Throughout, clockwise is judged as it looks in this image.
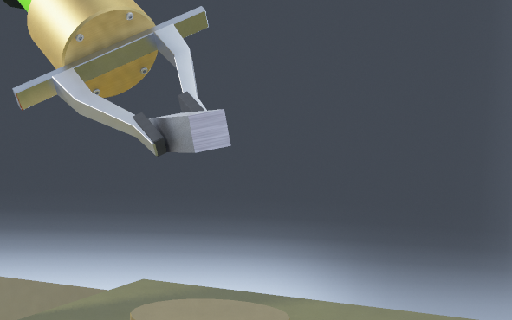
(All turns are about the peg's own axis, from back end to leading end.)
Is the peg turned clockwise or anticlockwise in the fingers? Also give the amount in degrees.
Clockwise, 14.7 deg
